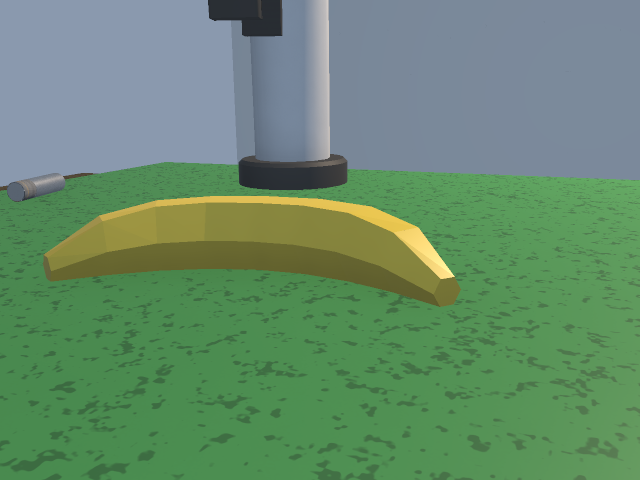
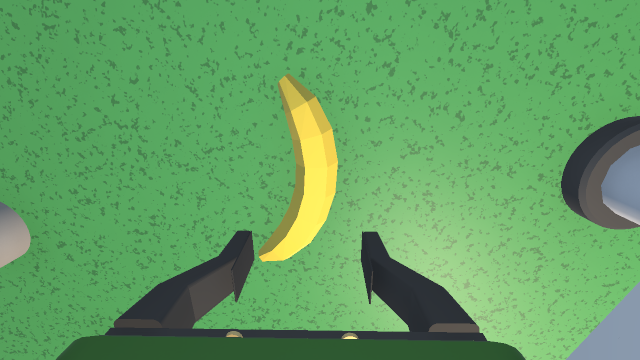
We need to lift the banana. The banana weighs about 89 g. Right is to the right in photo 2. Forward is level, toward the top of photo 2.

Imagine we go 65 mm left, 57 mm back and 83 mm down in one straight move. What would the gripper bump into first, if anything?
The banana
